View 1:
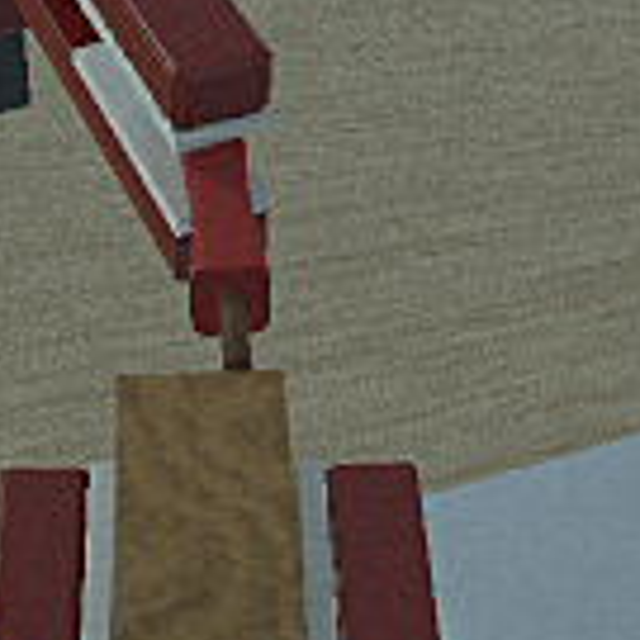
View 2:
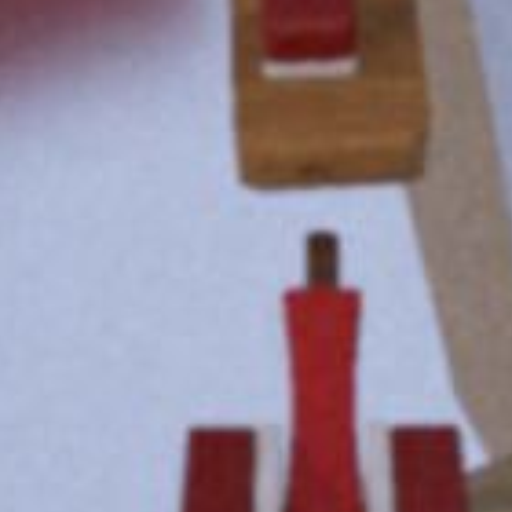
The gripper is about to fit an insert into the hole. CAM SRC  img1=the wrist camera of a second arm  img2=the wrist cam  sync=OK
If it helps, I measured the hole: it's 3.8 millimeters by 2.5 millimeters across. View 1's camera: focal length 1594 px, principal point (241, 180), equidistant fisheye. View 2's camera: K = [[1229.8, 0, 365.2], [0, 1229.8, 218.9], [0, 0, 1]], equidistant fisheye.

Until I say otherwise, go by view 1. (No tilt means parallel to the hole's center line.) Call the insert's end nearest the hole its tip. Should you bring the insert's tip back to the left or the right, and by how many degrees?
The left, 2°

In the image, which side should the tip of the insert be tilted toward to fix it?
Left

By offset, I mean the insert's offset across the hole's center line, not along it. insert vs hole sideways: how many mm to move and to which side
3 mm, left

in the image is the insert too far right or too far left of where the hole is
too far right

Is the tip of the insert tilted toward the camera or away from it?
away

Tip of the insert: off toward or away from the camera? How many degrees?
Away, 3°

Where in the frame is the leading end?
(238, 372)

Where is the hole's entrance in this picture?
(201, 427)

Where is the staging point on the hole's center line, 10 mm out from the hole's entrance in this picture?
(197, 337)

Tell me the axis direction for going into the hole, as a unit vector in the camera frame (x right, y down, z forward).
[0.05, 0.62, -0.78]

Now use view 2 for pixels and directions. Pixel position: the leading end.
(321, 236)

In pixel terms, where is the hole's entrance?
(317, 171)

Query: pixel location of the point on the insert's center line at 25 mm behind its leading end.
(324, 462)

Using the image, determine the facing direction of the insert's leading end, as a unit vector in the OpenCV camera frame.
[-0.03, -0.85, 0.53]

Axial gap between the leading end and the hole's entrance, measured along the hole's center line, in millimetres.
6 mm

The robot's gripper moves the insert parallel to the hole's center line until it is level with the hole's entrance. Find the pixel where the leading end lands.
(318, 187)

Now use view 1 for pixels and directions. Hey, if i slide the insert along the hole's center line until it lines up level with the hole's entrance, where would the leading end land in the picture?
(242, 426)

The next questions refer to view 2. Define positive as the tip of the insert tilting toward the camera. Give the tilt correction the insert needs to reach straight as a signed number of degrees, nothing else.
2

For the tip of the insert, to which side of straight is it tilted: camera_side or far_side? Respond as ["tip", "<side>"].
["tip", "far_side"]

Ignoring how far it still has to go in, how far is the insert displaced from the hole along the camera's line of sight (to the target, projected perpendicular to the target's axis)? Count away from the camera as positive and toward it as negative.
+3 mm

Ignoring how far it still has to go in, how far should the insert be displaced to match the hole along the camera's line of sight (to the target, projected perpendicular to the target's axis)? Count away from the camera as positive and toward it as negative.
-3 mm
